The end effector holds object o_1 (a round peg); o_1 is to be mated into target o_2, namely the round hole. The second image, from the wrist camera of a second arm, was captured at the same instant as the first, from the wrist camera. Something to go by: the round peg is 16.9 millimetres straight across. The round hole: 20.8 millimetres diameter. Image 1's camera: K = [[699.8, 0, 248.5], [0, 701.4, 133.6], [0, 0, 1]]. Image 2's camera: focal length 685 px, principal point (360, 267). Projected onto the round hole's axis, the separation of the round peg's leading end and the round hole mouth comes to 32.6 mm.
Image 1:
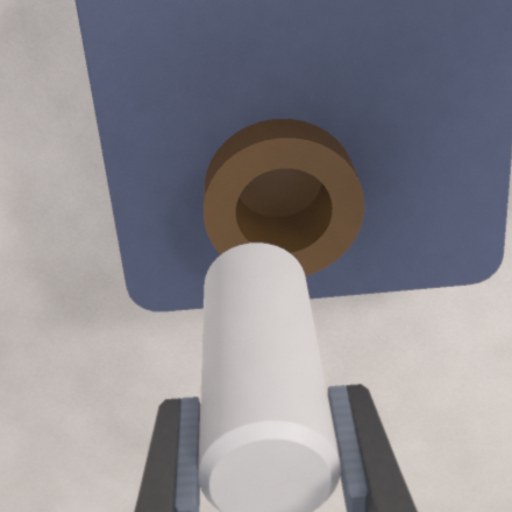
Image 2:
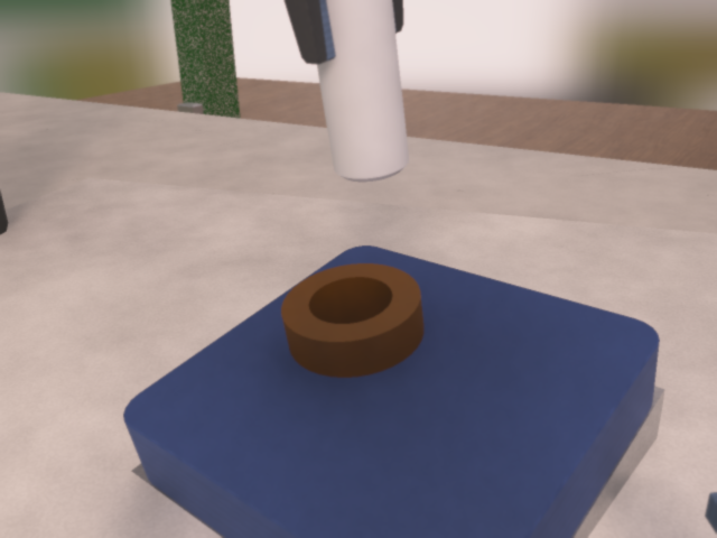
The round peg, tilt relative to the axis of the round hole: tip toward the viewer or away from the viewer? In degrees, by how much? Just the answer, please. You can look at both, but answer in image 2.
0°
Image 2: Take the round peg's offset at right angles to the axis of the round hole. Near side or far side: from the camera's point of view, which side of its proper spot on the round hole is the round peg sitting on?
Far side
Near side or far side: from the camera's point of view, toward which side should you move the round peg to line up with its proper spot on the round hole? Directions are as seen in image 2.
Near side
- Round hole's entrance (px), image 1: (284, 211)
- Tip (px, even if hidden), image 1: (254, 281)
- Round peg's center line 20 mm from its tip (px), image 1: (261, 366)
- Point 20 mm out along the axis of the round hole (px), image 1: (293, 265)
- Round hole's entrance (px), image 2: (350, 299)
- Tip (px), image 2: (372, 168)
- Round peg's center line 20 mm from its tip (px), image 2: (360, 80)
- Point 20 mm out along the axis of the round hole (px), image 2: (338, 227)
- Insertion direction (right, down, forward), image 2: [0.13, 0.86, 0.50]
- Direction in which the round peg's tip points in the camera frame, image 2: [0.13, 0.86, 0.50]
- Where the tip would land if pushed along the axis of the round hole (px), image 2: (388, 291)
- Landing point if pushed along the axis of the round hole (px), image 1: (247, 189)
